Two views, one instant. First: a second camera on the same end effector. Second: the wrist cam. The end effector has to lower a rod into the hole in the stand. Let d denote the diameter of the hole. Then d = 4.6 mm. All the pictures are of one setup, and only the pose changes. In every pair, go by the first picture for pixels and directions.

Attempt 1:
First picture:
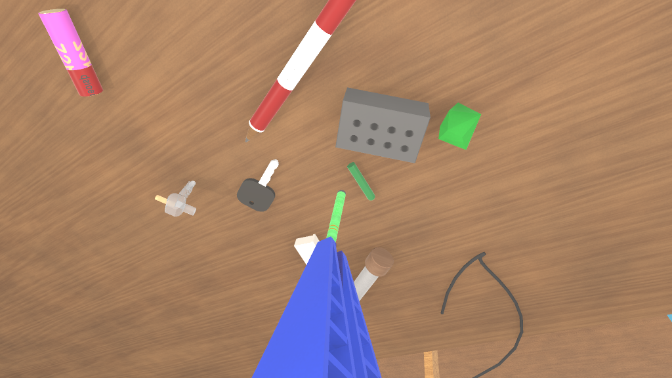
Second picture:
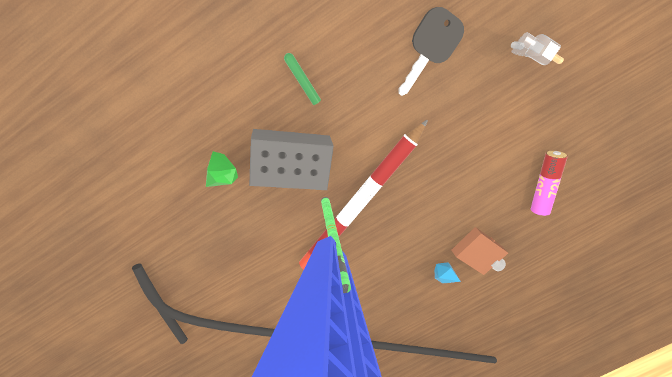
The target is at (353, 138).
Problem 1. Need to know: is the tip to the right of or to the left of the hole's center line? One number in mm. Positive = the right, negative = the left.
0
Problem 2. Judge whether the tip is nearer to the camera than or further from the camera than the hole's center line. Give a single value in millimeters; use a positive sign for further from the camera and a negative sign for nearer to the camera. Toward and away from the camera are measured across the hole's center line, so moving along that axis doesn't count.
0
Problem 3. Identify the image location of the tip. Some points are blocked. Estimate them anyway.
(341, 193)
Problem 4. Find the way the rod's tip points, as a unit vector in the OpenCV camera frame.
[0.15, -0.60, 0.78]
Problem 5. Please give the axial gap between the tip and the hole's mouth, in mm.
54 mm

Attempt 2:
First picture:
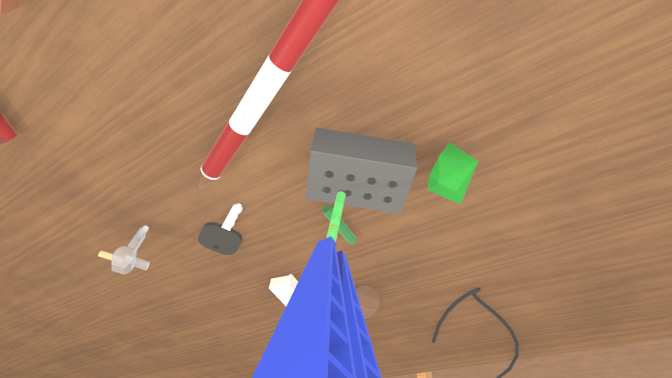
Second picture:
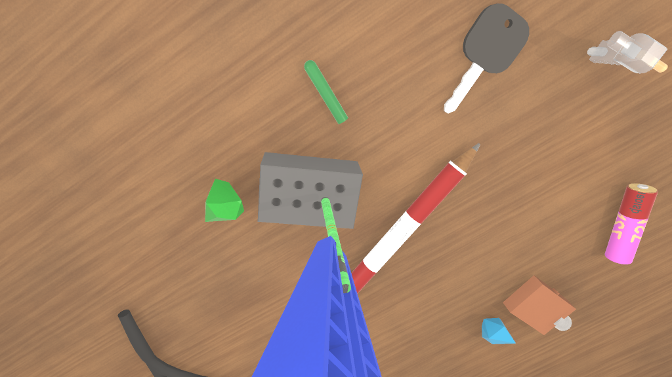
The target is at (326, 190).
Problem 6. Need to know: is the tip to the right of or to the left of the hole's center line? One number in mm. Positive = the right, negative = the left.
7
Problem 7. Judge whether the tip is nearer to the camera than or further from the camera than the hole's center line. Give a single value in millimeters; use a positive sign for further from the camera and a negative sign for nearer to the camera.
-4
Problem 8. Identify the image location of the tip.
(341, 193)
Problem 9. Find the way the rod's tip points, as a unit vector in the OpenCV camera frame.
[0.15, -0.60, 0.78]
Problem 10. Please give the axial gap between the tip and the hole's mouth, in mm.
5 mm

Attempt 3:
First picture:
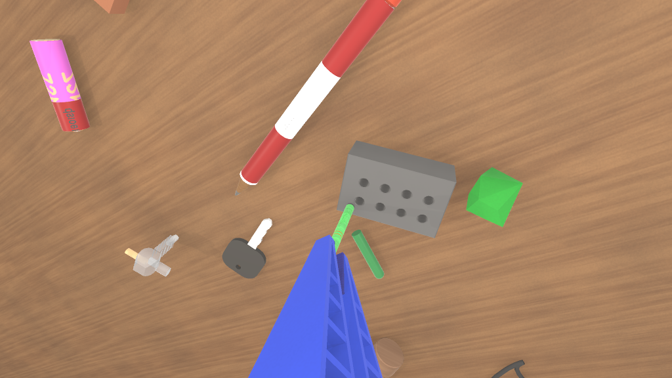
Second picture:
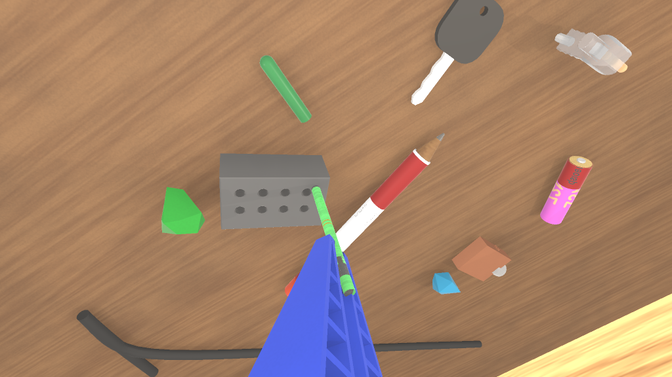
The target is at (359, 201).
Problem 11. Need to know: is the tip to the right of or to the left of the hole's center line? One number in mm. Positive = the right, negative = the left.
-3
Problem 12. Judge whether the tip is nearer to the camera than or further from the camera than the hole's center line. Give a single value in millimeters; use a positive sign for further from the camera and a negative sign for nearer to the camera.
4
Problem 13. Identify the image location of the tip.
(350, 206)
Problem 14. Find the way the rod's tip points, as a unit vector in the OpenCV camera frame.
[0.25, -0.45, 0.86]
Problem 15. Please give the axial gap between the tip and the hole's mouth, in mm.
1 mm

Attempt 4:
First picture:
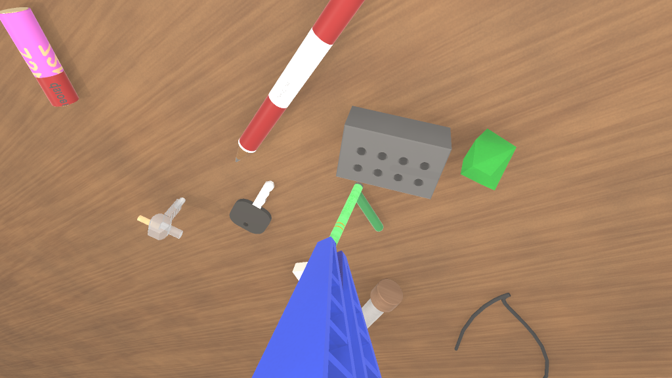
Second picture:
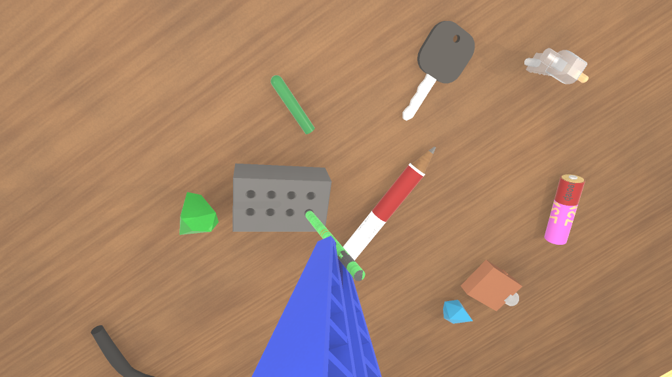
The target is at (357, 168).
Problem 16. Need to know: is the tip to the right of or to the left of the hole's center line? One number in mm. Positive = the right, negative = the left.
3
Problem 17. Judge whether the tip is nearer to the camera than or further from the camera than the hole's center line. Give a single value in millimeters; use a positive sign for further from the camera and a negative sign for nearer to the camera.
-2
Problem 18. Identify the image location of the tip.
(359, 185)
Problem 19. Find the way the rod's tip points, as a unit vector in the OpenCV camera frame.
[0.37, -0.69, 0.62]
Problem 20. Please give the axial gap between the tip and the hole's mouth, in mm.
16 mm

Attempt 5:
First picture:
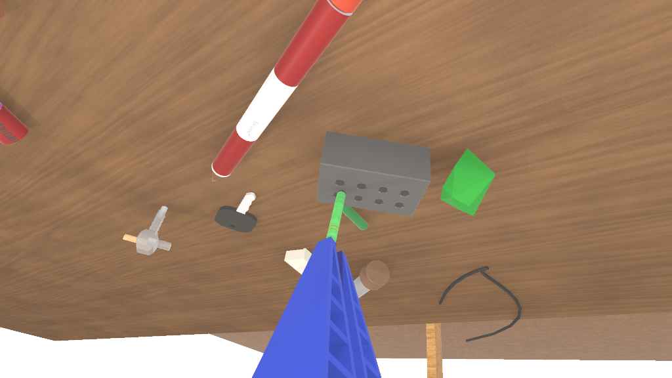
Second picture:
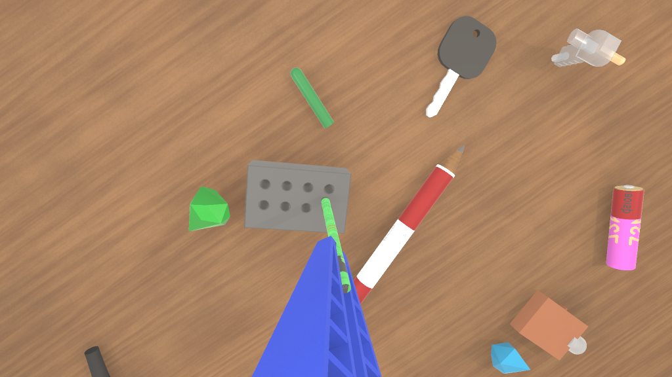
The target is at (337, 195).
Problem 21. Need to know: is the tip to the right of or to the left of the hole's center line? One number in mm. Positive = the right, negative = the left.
2
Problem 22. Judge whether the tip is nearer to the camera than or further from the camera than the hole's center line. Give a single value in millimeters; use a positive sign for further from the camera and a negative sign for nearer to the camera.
-5
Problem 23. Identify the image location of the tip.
(341, 193)
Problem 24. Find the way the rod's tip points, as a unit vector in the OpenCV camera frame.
[0.15, -0.60, 0.78]
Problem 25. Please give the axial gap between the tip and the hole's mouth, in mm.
2 mm
